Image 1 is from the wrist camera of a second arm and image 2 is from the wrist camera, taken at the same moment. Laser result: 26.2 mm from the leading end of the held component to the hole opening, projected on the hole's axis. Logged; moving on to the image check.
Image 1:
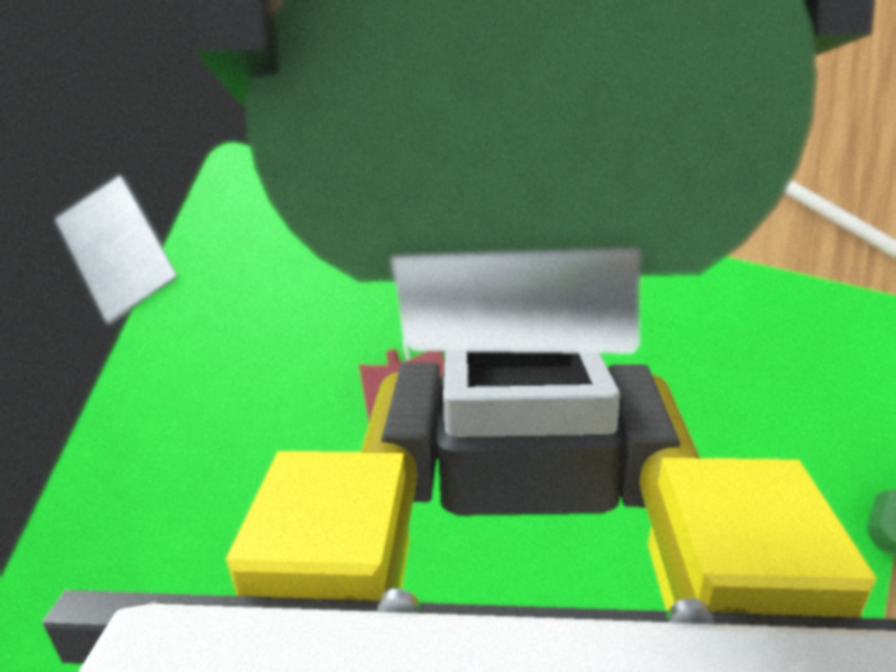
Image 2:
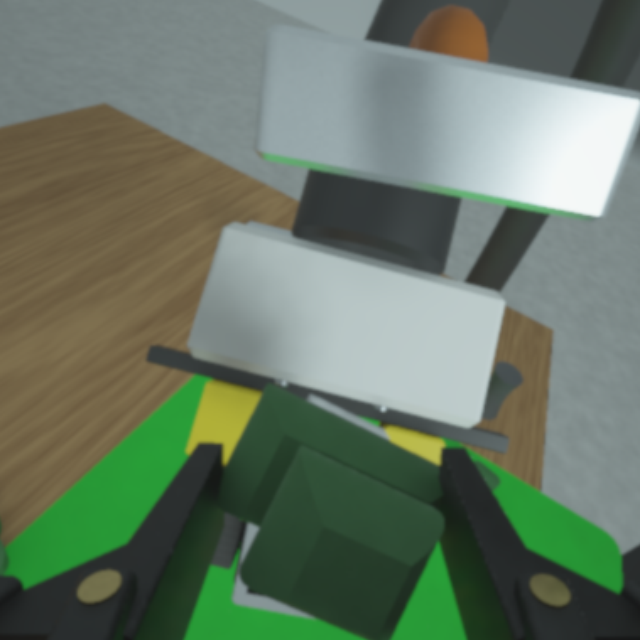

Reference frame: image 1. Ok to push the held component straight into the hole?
No. Tilt the held component's tail end 5 degrees right, pivoting on its tip. Turn it 15 degrees counterclockwise, as seen from its tail end. Shift the held component 1.3 mm left and 46.1 mm to the far side. Then push it straight in.
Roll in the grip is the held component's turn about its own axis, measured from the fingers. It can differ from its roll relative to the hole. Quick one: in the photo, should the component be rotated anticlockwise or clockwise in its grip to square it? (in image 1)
It should be rotated anticlockwise in its grip.
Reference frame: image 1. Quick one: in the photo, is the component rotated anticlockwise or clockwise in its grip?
It's rotated clockwise in its grip.
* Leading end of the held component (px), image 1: (534, 312)
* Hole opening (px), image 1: (524, 360)
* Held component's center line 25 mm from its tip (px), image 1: (518, 54)
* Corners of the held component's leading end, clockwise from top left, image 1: (466, 283), (637, 280), (633, 352), (412, 349)
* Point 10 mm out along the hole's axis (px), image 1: (524, 310)
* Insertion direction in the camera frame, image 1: [0.03, 0.93, 0.37]
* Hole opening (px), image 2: (288, 564)
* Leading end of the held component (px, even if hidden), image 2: (328, 448)
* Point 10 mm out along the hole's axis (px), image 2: (284, 585)
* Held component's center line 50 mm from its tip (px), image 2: (347, 565)
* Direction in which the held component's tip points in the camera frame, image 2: [-0.11, 0.01, 0.99]
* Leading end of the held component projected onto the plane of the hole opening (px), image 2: (329, 420)
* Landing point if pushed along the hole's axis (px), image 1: (530, 515)
